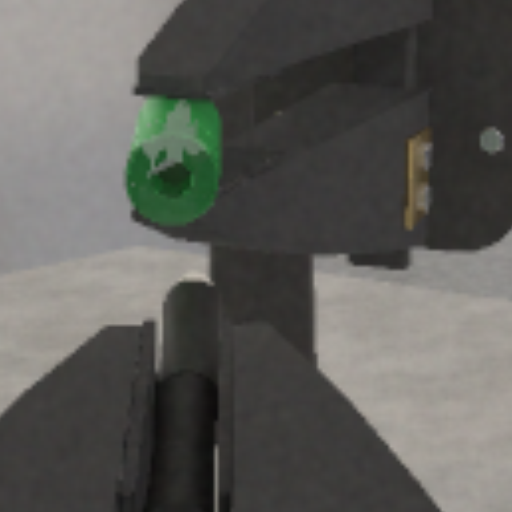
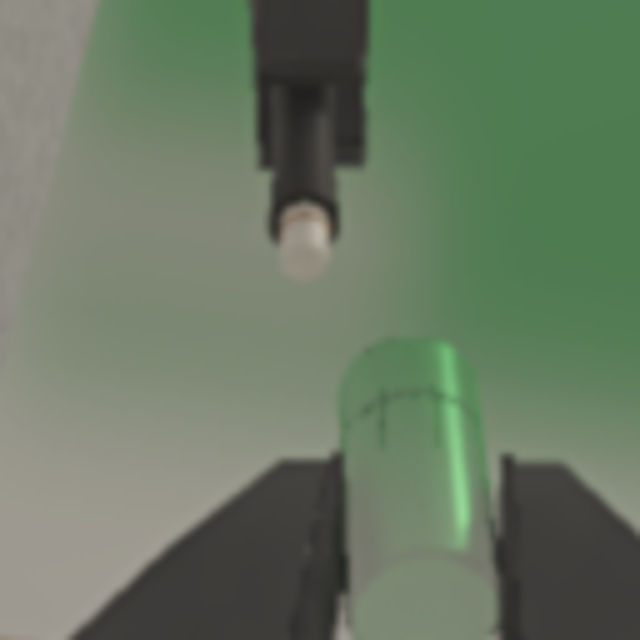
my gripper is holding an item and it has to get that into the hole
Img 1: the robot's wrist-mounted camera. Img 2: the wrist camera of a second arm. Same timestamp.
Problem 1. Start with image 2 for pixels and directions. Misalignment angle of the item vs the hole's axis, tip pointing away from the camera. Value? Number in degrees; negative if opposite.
0.0

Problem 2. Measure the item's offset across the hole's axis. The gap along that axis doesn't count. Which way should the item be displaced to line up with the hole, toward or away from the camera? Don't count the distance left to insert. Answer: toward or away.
away

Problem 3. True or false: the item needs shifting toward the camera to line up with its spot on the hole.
False

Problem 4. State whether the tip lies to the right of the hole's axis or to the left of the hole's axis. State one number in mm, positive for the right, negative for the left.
-8

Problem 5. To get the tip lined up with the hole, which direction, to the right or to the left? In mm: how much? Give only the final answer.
Right, 8 mm

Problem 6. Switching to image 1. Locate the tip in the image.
(194, 289)

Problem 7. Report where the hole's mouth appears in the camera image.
(171, 179)

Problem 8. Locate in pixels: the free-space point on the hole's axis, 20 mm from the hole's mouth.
(164, 235)

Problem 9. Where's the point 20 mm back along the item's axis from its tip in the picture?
(189, 363)

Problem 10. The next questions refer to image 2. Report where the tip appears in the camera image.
(304, 262)

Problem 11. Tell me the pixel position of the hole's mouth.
(407, 390)

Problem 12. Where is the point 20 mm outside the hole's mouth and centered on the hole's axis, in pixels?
(395, 245)

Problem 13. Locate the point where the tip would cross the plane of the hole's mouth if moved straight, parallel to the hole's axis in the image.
(305, 362)

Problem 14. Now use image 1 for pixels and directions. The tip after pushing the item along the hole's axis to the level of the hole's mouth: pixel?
(197, 248)
